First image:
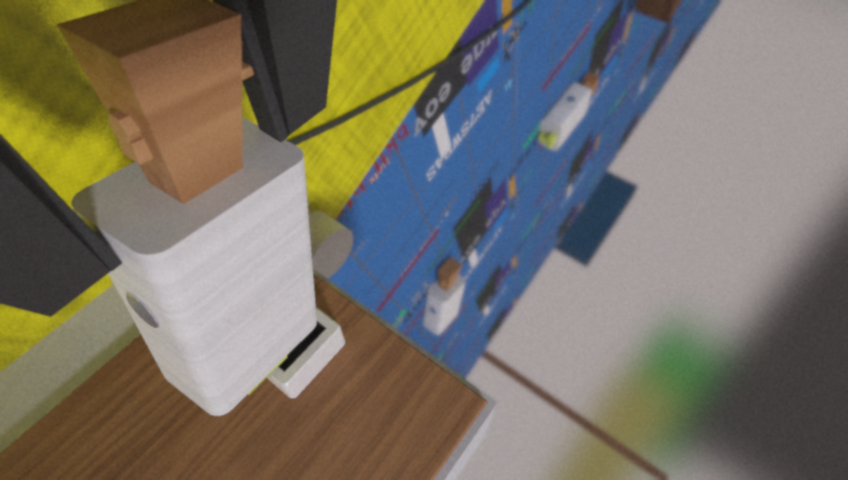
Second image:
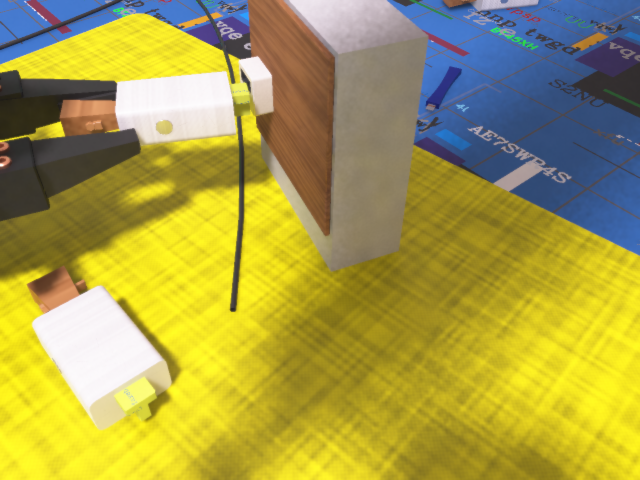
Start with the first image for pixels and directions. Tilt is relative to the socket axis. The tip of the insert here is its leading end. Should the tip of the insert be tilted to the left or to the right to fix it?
The tip should be tilted to the right.
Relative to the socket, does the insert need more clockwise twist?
Yes.
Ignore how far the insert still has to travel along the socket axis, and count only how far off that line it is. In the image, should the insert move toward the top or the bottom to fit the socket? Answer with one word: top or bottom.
top
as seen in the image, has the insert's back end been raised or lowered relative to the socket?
it's been raised.
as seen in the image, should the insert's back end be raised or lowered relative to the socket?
it should be lowered.
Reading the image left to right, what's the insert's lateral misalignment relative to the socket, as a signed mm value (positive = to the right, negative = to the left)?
-5.3 mm
